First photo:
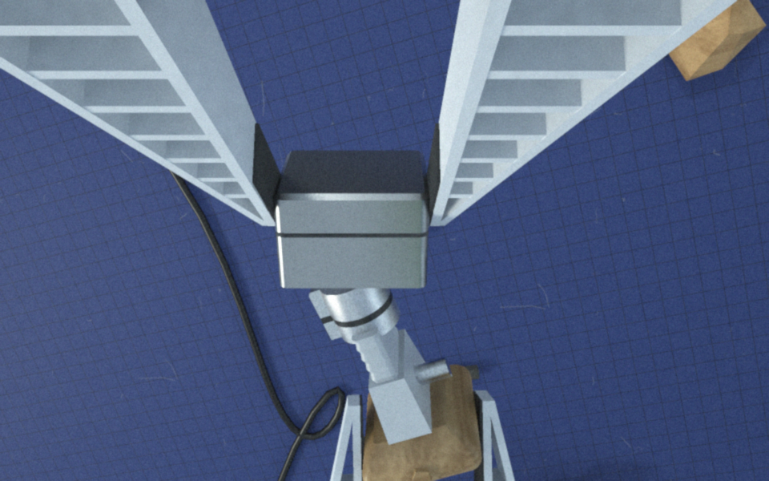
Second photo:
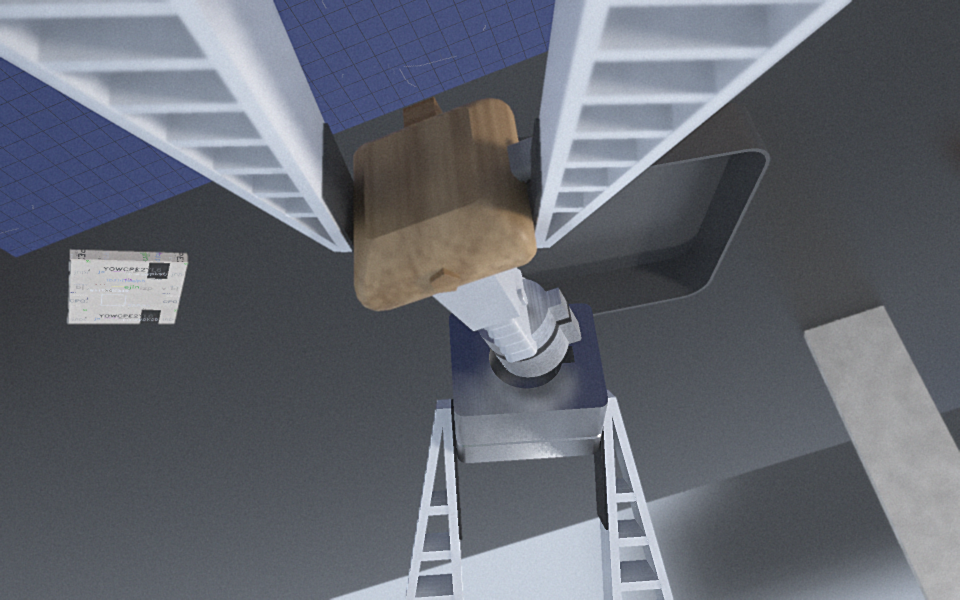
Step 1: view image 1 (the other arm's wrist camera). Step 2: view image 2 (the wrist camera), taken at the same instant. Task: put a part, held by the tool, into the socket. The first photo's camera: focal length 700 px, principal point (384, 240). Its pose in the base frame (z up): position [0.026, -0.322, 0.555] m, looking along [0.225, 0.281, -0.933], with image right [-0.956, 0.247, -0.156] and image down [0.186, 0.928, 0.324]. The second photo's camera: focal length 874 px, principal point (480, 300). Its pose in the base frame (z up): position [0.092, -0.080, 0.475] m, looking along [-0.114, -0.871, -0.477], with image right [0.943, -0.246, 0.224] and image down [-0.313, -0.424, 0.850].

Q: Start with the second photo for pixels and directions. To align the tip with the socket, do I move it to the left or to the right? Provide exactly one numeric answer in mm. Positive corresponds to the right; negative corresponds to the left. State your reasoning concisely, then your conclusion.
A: Tip at (535, 346), socket at (525, 357)
Gap along the axis ≈ 5.2 mm
Pushed straight in, it lands at (534, 358)
Its miss has a component of 8.6 px to the right
Scale that way ≈ 4.23 px/mm
Offset = 8.6 / 4.23 = 2.0 mm
=> -2.0
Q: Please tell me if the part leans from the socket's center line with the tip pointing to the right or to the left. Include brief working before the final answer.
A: Tip at (535, 346)
50 mm back along its center line: (447, 214)
If it were straight, that would be at (544, 194)
The difference has a component of 96.4 px to the left
At about 5.32 px/mm, that's 96.4 / 5.32 = 18.1 mm
Its rear end leans asin(18.1 / 50) = 21° that way, so its tip points to the right
=> right
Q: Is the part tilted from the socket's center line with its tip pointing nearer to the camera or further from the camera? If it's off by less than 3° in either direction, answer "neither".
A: further
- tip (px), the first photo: (348, 276)
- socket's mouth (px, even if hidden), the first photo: (355, 257)
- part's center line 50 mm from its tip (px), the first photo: (415, 416)
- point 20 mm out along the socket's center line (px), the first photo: (356, 322)
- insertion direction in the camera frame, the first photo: [0.00, -0.89, -0.46]
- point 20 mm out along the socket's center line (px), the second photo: (528, 306)
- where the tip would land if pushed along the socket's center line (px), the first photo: (347, 258)
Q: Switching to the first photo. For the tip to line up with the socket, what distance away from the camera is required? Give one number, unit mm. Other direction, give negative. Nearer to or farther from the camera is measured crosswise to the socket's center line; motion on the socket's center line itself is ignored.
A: 0.5
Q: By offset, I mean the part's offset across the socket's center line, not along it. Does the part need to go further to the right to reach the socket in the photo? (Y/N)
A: Y
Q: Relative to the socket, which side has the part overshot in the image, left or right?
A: Left
